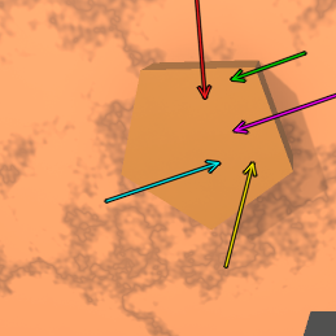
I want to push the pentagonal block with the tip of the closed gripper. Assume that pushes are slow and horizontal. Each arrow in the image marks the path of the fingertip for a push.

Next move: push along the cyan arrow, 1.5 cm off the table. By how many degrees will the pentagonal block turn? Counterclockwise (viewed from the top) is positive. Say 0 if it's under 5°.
24
